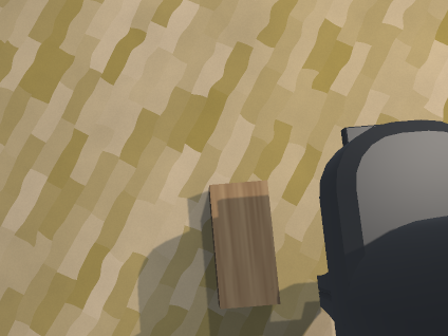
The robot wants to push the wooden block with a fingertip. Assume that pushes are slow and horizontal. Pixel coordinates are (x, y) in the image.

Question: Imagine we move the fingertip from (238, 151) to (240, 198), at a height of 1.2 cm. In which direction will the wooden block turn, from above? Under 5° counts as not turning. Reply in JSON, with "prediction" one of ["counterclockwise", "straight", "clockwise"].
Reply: {"prediction": "straight"}
